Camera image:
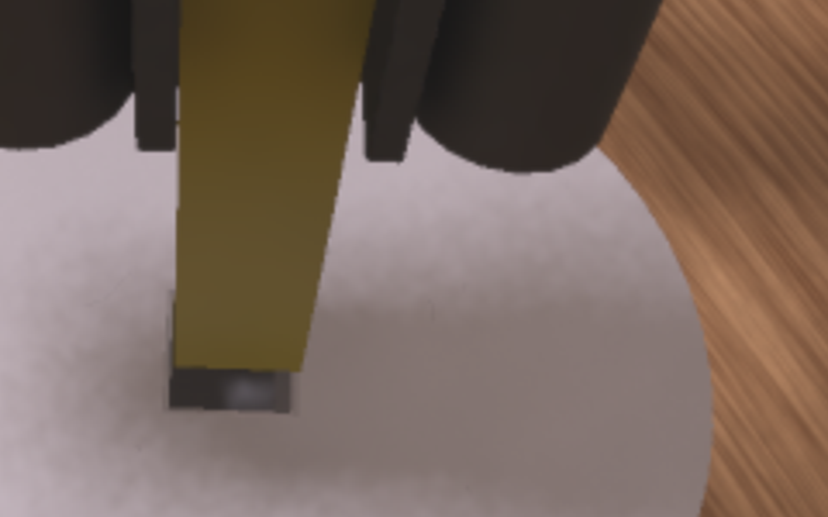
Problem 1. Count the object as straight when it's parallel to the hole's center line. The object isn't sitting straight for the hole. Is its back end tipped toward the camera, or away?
Away
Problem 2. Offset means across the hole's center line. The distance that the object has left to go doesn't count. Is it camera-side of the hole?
Yes.
